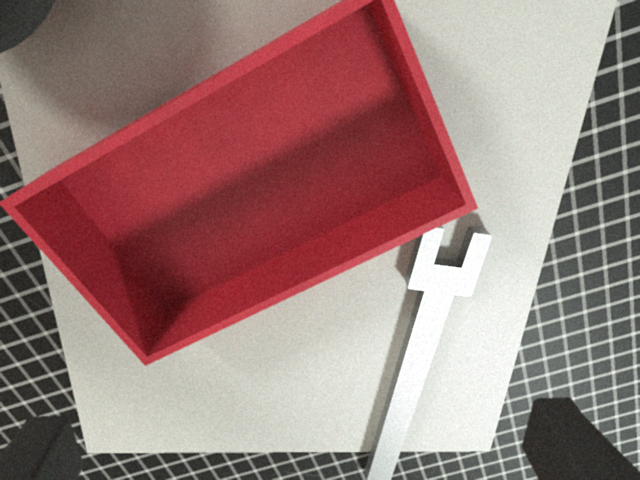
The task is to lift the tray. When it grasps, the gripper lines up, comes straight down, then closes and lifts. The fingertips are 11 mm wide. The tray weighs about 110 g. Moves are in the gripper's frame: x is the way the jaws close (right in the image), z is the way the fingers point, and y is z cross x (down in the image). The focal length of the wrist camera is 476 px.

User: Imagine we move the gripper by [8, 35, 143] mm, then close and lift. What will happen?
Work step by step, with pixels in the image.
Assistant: Open fingertips: [230, 253] and [403, 249]
Their height above the table: 13 mm
Way in: clear.
The fingers overlap it by 28 mm from their tips.
Width at the pads: 32 mm
Once gripped, the pads press on it head-on.
Weight: about 110 g
Center of mass: [250, 183], 46 mm horizontally from the middle of where it's gripped
The pads can hold that.
Answer: It's held firmly, and lifts cleanly.

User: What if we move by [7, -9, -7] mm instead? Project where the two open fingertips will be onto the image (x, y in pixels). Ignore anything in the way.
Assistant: [91, 433] and [591, 414]

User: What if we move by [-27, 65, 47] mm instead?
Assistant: [96, 468] and [353, 458]

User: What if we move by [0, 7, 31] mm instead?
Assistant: [134, 360] and [469, 349]

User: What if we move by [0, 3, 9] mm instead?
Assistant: [98, 417] and [505, 403]

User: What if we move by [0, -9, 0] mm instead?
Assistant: [67, 405] and [534, 389]

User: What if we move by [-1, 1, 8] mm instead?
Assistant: [88, 410] and [501, 395]
